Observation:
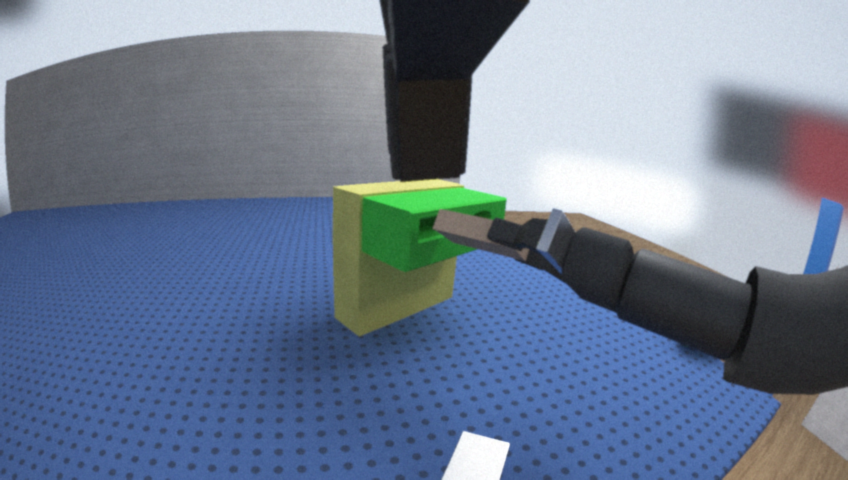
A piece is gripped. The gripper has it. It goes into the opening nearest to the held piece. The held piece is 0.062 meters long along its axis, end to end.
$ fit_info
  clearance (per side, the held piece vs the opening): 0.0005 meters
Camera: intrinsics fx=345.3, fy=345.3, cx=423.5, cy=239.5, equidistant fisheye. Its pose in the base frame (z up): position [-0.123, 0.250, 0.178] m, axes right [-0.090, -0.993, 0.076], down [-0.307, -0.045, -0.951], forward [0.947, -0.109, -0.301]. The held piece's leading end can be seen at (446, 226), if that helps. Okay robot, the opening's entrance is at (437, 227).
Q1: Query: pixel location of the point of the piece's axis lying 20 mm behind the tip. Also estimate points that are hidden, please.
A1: (469, 232)
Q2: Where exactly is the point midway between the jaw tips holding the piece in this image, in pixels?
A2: (506, 240)
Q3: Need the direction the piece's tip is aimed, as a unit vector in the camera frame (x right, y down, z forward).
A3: [-0.82, -0.22, 0.53]
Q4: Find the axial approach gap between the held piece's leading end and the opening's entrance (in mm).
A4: 14.9
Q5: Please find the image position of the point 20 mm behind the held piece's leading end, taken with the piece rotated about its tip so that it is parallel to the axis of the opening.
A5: (466, 233)
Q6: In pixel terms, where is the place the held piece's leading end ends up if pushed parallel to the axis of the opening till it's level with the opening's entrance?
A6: (432, 222)
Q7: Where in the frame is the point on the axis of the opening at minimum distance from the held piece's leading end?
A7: (451, 231)
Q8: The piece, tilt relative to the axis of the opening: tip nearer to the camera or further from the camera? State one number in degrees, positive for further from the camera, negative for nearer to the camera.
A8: -9
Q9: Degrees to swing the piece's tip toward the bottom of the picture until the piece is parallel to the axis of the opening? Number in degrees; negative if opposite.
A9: -4
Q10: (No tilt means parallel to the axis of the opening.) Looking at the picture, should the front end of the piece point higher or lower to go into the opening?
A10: higher
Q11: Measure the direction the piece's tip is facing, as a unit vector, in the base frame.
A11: [0.64, 0.77, -0.01]
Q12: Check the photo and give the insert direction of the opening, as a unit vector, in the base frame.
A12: [0.76, 0.65, 0.00]
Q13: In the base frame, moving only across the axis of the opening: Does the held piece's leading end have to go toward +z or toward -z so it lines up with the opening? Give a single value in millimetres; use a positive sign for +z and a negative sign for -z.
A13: -5.1
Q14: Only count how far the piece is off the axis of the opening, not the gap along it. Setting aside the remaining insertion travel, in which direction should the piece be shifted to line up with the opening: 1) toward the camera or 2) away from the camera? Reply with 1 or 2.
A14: 2
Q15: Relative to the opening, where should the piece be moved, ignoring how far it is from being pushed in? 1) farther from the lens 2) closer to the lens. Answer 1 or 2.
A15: 1
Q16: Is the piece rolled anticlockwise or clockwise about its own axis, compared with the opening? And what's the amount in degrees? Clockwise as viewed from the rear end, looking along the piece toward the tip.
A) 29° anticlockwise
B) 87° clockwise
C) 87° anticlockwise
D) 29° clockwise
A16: D
